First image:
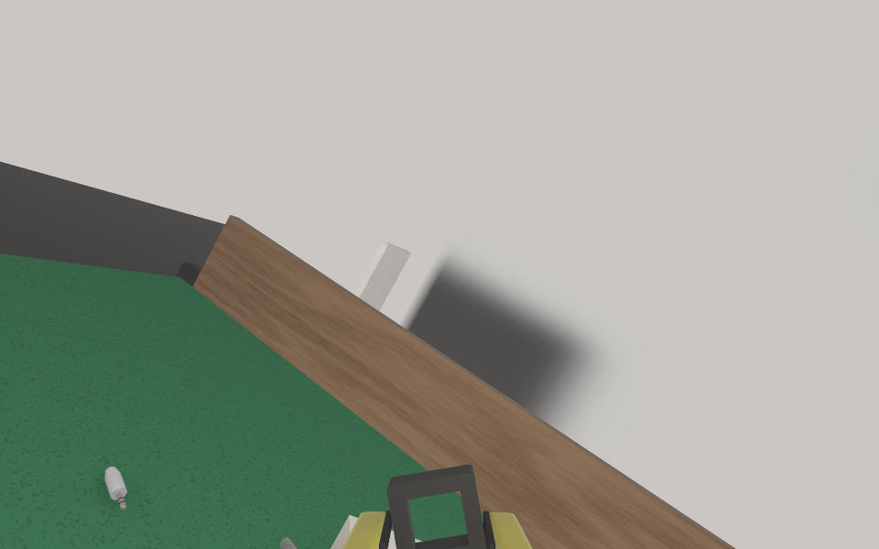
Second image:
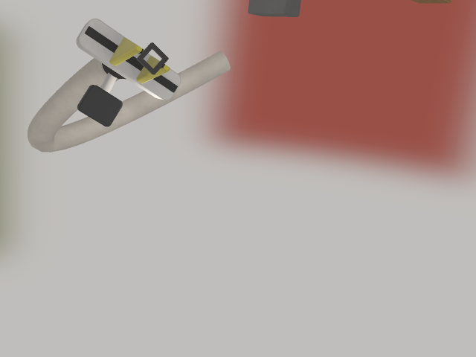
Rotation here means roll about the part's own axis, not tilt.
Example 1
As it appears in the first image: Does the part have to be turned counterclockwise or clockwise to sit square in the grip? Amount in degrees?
10° clockwise
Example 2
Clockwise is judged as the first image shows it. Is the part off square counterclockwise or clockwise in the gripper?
counterclockwise
